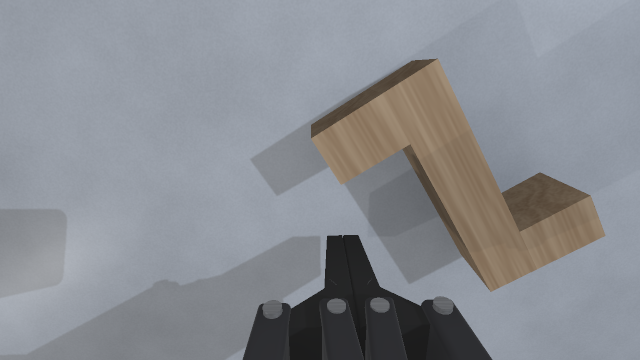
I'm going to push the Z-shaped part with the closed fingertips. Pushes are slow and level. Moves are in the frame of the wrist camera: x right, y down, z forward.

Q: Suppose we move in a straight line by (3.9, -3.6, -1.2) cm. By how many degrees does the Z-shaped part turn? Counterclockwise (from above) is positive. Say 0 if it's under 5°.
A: -28

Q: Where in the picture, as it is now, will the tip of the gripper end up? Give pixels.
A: (464, 155)

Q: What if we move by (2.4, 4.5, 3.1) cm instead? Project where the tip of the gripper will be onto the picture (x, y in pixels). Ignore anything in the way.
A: (390, 340)

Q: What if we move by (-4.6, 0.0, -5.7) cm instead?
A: (118, 332)

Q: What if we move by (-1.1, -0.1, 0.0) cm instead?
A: (311, 255)

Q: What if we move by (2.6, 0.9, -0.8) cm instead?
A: (419, 288)
